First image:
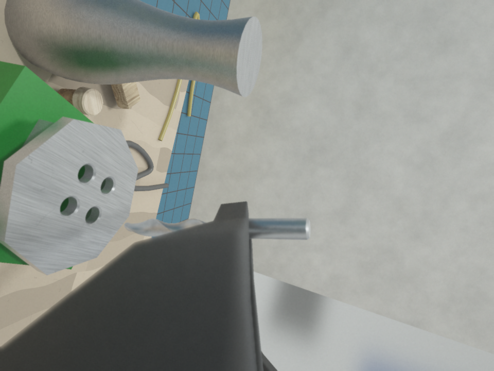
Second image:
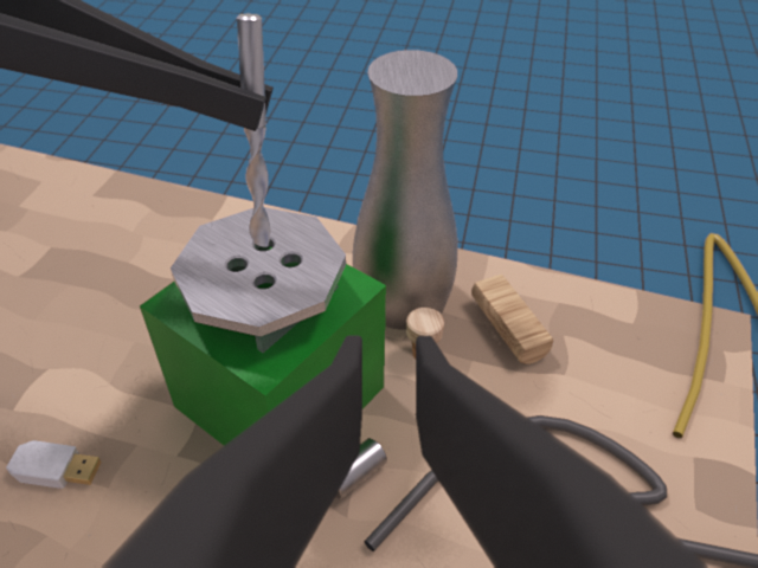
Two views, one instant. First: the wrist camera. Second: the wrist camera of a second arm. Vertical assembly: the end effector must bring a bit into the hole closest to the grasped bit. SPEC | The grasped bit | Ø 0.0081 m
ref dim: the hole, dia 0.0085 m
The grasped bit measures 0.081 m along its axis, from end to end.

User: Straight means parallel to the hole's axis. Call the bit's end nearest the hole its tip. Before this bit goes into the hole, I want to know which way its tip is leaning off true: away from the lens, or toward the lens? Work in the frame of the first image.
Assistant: Away from the lens
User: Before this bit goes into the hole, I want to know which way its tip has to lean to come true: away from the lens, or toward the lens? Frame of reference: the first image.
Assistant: Toward the lens
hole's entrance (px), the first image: [93, 215]
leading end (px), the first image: [130, 227]
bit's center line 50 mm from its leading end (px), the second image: [253, 111]
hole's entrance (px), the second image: [264, 280]
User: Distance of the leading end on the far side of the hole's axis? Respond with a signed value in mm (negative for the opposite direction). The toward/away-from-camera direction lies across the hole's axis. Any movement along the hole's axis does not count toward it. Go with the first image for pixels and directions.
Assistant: 0.6
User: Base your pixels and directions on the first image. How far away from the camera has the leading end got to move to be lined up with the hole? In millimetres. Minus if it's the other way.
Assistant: -0.6
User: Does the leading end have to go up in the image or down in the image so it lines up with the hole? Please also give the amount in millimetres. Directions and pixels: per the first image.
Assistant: down, 0.4 mm
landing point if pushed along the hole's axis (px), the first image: [95, 215]
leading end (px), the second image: [260, 243]
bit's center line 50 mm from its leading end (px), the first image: [231, 228]
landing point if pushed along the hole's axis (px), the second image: [266, 280]
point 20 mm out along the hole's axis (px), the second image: [258, 243]
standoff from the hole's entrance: 20.1 mm
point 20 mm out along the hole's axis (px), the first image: [128, 227]
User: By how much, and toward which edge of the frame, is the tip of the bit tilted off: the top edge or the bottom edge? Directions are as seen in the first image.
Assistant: 14° toward the bottom edge
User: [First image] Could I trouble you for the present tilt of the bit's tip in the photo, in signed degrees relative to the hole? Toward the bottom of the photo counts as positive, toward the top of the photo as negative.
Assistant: +14°
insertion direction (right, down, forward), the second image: [0.00, 0.70, 0.71]
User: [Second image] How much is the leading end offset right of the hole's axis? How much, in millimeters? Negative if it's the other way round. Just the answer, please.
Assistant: 0.7
